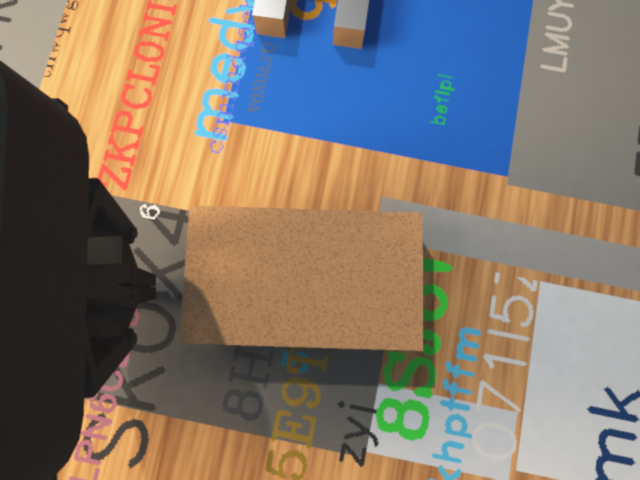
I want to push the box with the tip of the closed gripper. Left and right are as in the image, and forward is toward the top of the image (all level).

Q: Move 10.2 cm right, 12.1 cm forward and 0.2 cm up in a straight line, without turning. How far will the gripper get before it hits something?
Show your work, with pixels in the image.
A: Path of the gripper's tip: (129, 288) to (355, 35)
Height above the table: 0.9 cm to 1.1 cm
After 2.7 cm, a finger hits the box at (186, 255).
Answer: About 2.7 cm
